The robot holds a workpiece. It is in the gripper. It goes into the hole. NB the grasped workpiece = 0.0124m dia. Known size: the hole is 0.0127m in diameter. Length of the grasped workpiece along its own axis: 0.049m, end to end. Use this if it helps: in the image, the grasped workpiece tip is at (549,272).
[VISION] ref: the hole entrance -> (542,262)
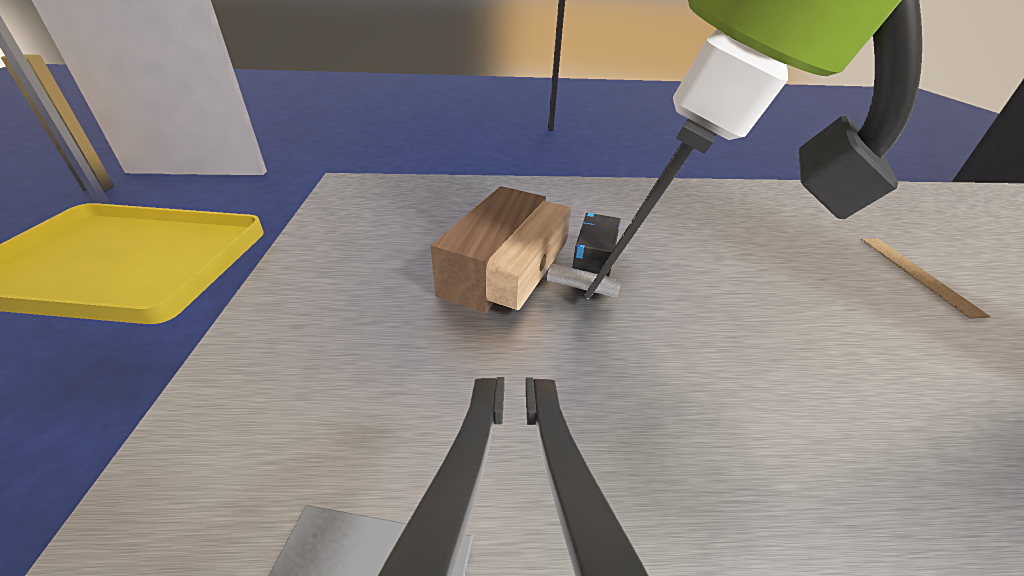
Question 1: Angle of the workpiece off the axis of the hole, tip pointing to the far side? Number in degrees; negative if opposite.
-5

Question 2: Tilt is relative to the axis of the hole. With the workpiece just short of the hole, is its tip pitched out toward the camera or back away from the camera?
Out toward the camera

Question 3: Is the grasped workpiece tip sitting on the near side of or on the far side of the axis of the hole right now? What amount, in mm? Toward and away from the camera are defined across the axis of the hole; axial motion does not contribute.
Can't tell exactly from this view: probably between 5.0 mm to the near side and 7.0 mm to the far side. I'd look again from closer, or from another side.

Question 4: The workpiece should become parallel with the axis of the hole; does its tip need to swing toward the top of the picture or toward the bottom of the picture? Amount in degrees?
up, 2°

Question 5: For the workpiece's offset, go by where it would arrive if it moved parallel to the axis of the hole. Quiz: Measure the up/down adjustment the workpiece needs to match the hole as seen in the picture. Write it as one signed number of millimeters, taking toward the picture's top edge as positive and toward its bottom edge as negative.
+4.8 mm

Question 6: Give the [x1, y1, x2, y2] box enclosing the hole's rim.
[539, 254, 546, 271]

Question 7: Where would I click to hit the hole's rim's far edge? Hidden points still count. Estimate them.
(545,263)

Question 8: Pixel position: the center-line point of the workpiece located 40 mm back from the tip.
(606,285)

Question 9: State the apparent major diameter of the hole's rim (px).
18 px

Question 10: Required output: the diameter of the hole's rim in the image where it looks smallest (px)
5 px

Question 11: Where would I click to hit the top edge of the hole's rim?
(545,254)

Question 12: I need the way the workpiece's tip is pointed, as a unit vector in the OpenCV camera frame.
[-0.94, -0.24, 0.23]

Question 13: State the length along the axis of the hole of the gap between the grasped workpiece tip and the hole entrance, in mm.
5.3 mm

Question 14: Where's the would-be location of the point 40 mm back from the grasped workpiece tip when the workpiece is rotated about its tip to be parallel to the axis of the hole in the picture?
(605,288)

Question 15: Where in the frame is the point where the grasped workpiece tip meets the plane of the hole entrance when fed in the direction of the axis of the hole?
(542,269)
